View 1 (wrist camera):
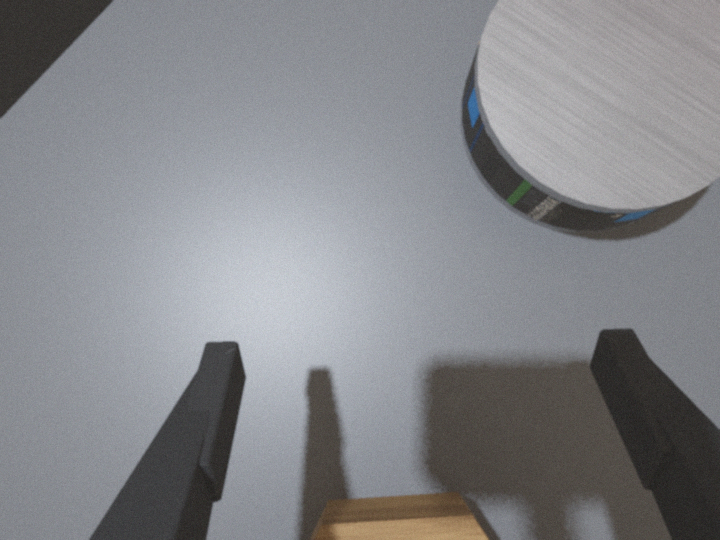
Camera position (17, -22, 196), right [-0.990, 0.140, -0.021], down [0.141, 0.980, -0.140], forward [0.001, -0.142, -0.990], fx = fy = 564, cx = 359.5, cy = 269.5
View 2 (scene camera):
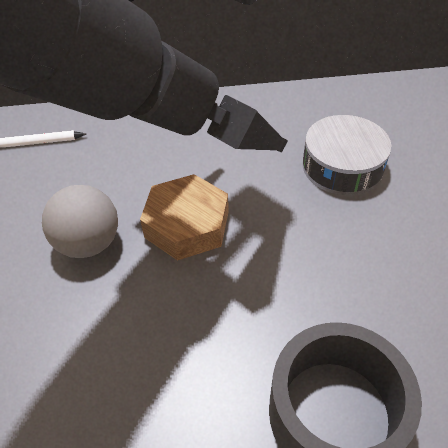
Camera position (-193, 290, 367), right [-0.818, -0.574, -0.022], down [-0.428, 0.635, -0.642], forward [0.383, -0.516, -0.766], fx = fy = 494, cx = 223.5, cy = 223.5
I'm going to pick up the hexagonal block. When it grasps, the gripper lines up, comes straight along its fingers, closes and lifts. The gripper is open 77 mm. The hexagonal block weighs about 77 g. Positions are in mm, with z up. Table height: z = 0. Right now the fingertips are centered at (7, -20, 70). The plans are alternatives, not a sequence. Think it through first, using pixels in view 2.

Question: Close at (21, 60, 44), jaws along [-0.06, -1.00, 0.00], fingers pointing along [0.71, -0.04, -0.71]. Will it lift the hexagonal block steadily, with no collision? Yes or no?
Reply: Open fingertips: (154, 216) and (211, 167)
Their height above the table: 44 mm
Way in: clear.
Between the pads: nothing. They close 19 mm to the side of it.
Answer: No

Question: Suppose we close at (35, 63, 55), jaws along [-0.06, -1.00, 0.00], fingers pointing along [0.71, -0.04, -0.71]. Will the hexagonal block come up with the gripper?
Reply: Open fingertips: (138, 203) and (197, 154)
Their height above the table: 55 mm
Way in: clear.
Between the pads: nothing. They close 35 mm to the side of it.
Answer: No.

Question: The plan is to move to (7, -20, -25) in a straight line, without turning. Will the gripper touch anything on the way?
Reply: Path of the gripper's tip: (245, 126) to (244, 195)
Height above the table: 70 mm to -25 mm
After 67 mm, a finger hits the table at (214, 164).
Answer: Yes

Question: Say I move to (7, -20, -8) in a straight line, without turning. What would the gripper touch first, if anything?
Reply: Path of the gripper's tip: (245, 126) to (245, 184)
Height above the table: 70 mm to -8 mm
After 67 mm, a finger hits the table at (214, 164).
Answer: The table
